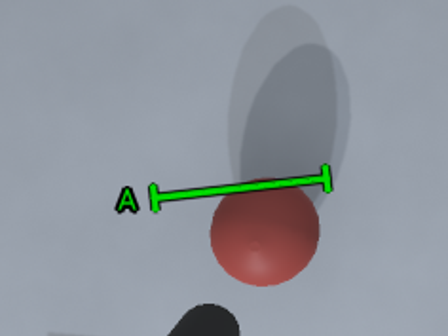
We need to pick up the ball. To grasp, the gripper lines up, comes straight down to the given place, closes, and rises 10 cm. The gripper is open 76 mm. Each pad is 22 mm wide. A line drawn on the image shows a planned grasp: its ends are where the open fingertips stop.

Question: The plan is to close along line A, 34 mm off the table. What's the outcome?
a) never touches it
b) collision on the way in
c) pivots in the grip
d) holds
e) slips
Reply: e
